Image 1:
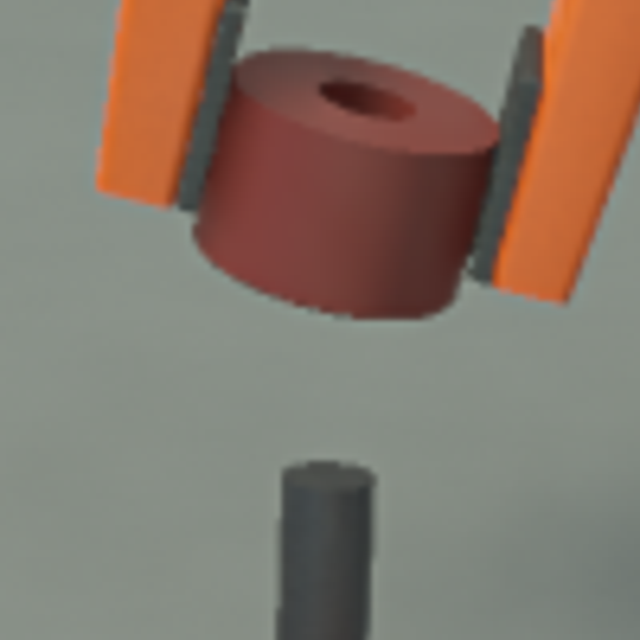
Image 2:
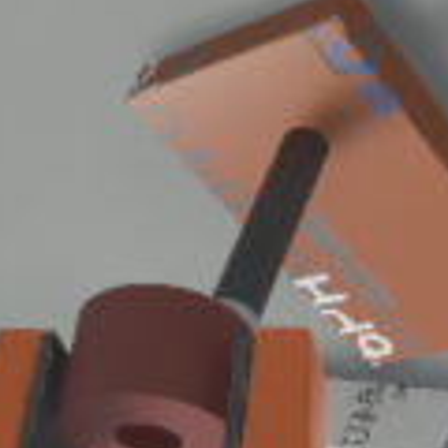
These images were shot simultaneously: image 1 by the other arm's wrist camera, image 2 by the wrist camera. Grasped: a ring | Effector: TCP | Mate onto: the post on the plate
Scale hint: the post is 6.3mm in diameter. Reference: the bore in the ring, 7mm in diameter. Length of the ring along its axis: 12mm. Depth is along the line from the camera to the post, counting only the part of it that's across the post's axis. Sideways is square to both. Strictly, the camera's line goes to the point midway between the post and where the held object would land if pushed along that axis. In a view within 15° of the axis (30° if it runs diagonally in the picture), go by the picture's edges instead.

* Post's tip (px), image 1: [328, 475]
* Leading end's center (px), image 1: [324, 266]
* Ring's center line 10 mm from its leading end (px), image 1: [358, 132]
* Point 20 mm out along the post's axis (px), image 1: [340, 186]
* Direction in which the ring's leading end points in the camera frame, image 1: [-0.23, 0.92, 0.31]
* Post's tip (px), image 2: [232, 316]
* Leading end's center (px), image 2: [166, 332]
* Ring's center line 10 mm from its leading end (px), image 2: [152, 418]
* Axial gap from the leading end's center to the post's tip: 11 mm
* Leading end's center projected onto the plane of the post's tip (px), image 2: [203, 249]
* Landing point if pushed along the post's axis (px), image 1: [318, 424]
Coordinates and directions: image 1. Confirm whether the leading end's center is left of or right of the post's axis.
Left
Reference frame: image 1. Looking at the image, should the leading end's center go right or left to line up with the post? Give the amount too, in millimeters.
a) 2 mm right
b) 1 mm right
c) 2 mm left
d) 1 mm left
b
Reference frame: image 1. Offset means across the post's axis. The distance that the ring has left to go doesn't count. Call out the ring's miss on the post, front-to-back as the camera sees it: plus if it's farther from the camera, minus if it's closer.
+12 mm
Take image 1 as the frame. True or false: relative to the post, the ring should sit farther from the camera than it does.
False
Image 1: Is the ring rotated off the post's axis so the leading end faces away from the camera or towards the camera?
Away
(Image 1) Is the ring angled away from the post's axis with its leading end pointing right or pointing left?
Left
